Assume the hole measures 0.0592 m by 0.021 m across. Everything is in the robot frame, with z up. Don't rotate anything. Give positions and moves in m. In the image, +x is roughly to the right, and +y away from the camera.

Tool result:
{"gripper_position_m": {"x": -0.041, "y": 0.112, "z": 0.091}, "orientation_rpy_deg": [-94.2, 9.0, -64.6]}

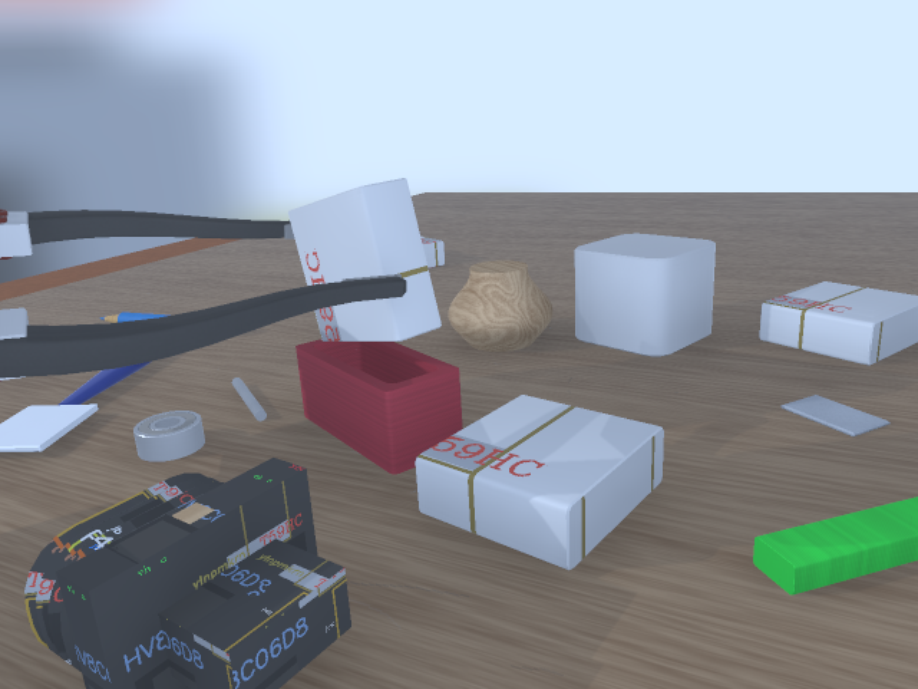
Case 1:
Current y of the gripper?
0.112 m
